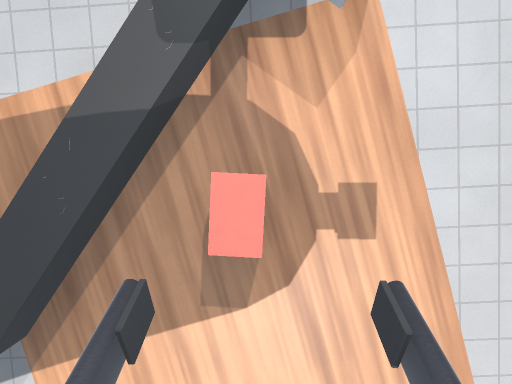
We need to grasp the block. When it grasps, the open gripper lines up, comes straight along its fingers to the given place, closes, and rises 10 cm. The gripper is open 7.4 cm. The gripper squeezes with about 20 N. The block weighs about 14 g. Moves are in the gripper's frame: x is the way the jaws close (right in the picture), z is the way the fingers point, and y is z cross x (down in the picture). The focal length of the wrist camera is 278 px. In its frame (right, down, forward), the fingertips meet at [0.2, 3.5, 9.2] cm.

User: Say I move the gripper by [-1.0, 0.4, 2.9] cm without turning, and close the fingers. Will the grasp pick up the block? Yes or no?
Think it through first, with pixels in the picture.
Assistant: Open fingertips: [153, 247] and [325, 248]
Their height above the table: 1.7 cm
Way in: clear.
The fingers overlap it by 0.4 cm from their tips.
Width at the pads: 2.2 cm
Once gripped, the pads press on it head-on.
Weight: about 14 g
Center of mass: [238, 212]
The pads can hold that.
Answer: Yes

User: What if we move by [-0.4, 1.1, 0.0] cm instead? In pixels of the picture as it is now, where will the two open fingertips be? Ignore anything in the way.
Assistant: [145, 317] and [355, 319]
